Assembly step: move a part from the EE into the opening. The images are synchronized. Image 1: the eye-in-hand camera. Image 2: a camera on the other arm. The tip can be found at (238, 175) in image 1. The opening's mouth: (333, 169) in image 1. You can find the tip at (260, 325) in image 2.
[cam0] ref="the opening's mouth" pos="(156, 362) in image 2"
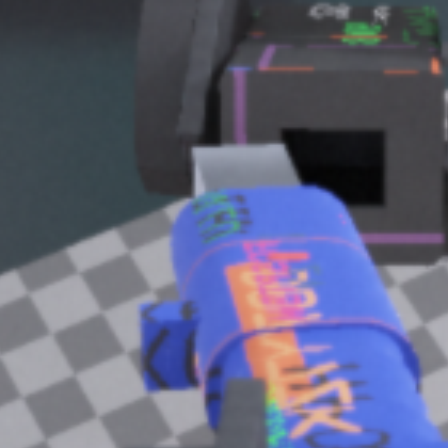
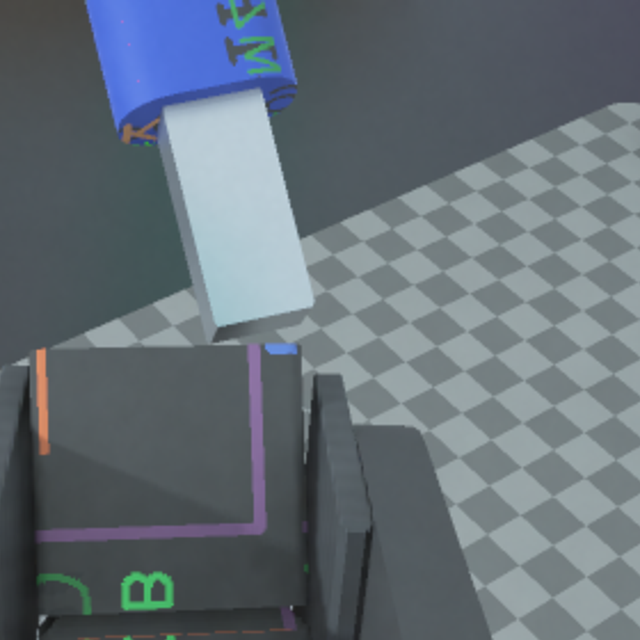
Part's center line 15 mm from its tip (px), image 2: (211, 127)
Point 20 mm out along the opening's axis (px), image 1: (322, 228)
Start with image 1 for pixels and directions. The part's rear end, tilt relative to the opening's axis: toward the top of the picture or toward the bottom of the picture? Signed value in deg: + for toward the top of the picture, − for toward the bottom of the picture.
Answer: -6.0
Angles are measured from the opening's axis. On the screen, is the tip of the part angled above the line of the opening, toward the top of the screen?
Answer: Yes
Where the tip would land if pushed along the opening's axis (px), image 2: (261, 360)
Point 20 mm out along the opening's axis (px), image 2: (147, 80)
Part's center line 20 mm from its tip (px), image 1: (269, 264)
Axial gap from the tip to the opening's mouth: 2.4 mm
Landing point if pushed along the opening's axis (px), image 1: (240, 169)
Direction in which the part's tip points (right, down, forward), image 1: [-0.20, -0.47, 0.86]
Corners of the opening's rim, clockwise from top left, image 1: (281, 130), (383, 132), (383, 207), (283, 206)
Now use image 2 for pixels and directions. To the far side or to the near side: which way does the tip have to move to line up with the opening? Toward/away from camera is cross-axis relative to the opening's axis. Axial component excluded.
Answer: Near side
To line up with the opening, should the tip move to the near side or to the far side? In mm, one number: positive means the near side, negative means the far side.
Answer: +1.1
